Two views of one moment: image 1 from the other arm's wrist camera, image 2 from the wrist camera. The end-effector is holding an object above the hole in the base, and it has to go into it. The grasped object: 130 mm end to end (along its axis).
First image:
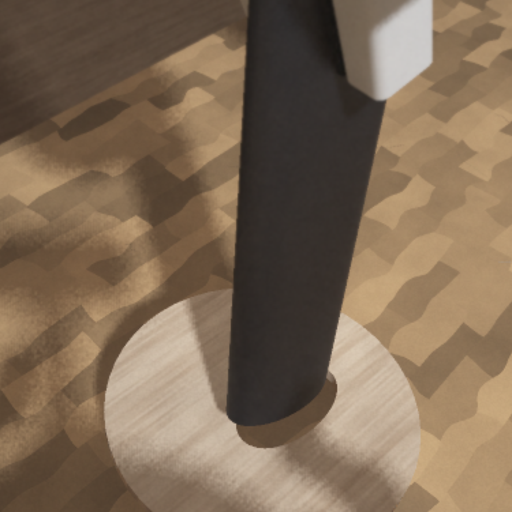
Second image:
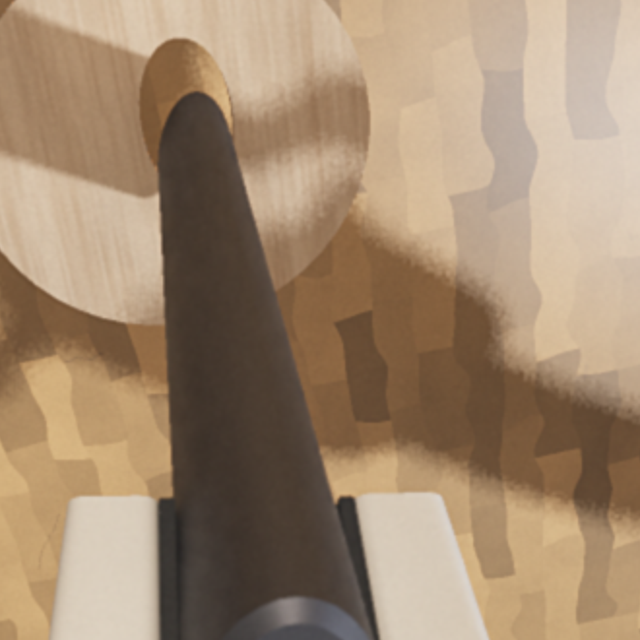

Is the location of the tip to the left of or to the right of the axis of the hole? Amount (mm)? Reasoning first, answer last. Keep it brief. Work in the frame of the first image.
Tip at (276,394), hole at (287,404)
Gap along the axis ≈ 10.7 mm
Pushed straight in, it lands at (272,415)
Its miss has a component of 12.6 px to the left
Scale that way ≈ 3.5 px/mm
Offset = 12.6 / 3.5 = 3.6 mm
So: Left, 3.6 mm
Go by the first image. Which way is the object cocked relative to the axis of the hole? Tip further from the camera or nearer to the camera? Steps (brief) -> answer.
If it were straight, the object would be seen about 34° from end-on
It's seen about 36° from end-on
Its rear end leans 36 - 34 = 2° further from the camera, so its tip points nearer to the camera
So: Nearer
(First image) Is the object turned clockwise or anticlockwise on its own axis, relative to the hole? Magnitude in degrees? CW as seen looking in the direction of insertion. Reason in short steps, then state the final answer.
Across its tip, its midline runs from (233,418) to (317,372)
Matched to the hole, that would run from (239,424) to (312,366)
So it's rolled about 9° clockwise
So: Clockwise, 9°
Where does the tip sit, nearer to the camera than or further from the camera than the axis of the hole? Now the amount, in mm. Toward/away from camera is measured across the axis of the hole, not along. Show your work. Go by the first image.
The first image: tip at (276,394), hole at (287,404)
The second image: tip at (195,163), hole at (187,120)
Let g be the gap along the axis, d the offset away from the first image's camera, and s the offset to the right in the first image
s ≈ -3.6 mm
In the first image it looks 1.7 mm out along the axis: 0.56 g + 0.83 d + 0.01 s = 1.7
In the second image it looks 9.2 mm out along the axis: 0.32 g - 0.88 d - 0.36 s = 9.2
Solving: g = 10.7 mm, d = -5.1 mm
So: Nearer, 5.1 mm
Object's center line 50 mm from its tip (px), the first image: (294,265)
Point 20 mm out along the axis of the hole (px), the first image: (297,364)
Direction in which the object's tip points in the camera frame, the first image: [0.02, 0.68, 0.73]
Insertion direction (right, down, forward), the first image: [-0.02, 0.65, 0.76]
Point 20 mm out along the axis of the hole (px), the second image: (197,150)
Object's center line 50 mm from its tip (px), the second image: (212,275)
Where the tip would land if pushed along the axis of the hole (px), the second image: (189,147)
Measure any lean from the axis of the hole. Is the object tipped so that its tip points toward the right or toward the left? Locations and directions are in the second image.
Its tip points toward the right.
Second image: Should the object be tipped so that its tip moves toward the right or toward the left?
Its tip should move toward the left.
